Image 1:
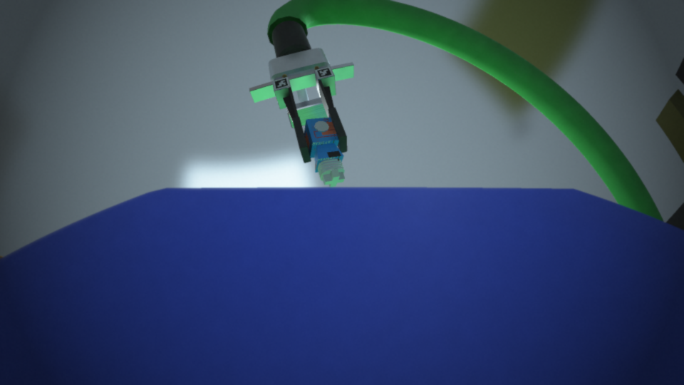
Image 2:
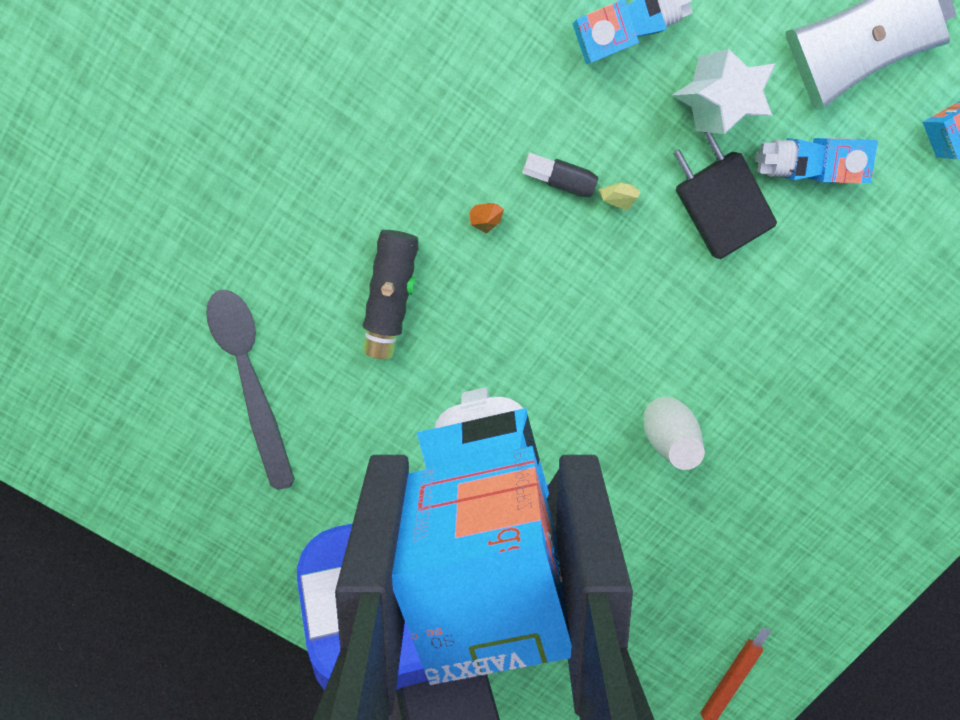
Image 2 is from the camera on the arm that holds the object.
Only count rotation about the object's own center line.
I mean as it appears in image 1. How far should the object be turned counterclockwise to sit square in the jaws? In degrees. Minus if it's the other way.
14.5
